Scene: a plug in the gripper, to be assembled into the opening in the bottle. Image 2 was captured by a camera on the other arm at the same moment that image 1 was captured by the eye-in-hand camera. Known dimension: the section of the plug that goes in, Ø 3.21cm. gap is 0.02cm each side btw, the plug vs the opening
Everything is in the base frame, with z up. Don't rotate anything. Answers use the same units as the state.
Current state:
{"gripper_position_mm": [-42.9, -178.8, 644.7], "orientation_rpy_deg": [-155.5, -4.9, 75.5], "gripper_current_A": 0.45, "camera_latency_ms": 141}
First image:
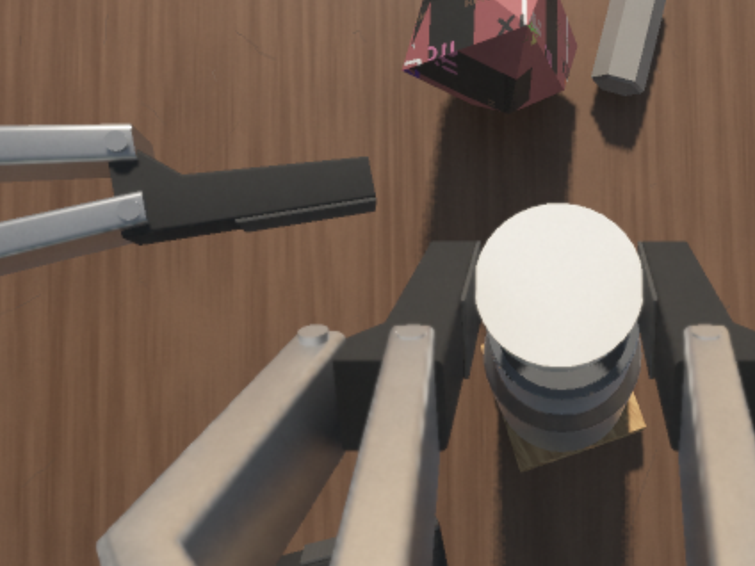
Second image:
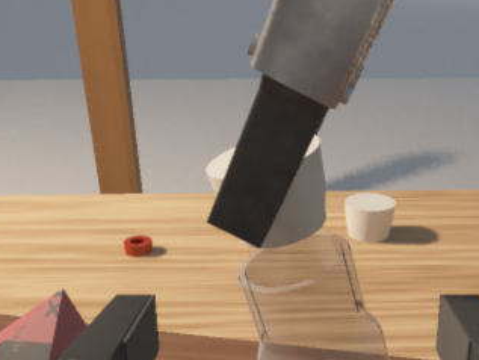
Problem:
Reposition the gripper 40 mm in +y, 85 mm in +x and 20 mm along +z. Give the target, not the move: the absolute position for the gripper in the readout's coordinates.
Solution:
[42.1, -138.8, 664.7]
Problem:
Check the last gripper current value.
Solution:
0.45 A
